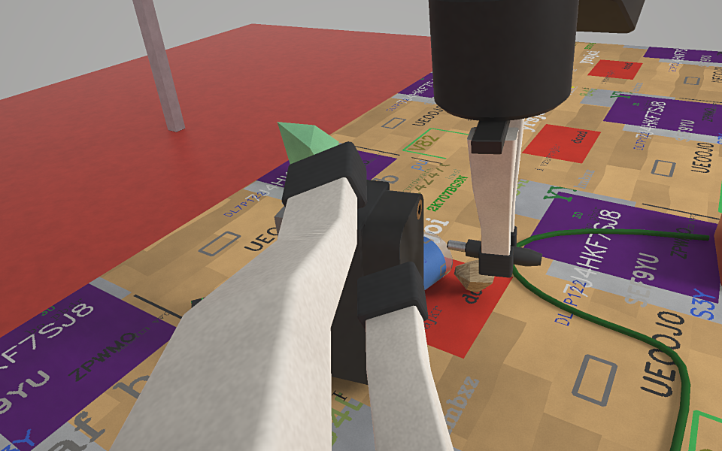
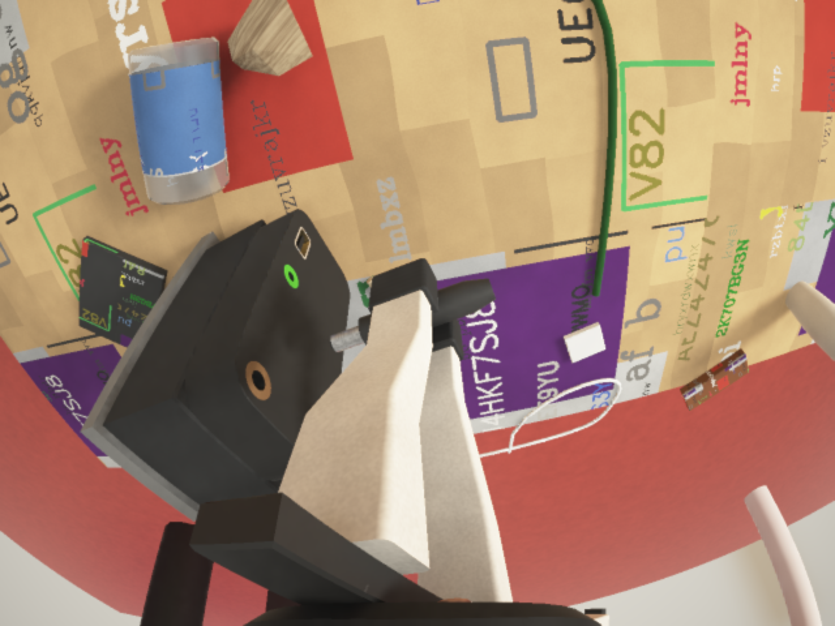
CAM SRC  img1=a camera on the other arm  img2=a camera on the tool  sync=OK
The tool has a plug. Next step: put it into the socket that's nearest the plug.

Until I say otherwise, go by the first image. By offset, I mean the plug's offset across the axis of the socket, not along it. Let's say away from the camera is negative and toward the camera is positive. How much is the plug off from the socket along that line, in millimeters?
-1.5 mm
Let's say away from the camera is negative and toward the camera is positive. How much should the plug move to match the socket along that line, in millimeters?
+1.5 mm
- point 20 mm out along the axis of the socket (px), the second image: [317, 358]
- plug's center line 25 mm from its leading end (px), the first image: [493, 251]
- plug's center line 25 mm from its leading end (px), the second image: [409, 317]
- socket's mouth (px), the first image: [419, 209]
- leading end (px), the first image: [447, 244]
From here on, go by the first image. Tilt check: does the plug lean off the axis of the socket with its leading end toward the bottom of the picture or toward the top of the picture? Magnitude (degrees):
up, 1 degree
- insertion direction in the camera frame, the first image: [-0.94, -0.13, 0.31]
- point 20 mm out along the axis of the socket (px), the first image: [454, 213]
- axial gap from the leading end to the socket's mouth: 18.1 mm
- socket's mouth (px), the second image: [258, 380]
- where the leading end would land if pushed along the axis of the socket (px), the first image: [416, 240]
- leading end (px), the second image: [332, 344]
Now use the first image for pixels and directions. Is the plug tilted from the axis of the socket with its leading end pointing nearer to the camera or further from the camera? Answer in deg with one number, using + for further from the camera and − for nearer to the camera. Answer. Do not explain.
+2
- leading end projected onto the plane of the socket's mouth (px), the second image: [283, 363]
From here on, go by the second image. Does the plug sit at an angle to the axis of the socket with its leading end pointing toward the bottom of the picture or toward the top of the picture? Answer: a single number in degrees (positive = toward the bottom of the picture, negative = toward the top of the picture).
-2
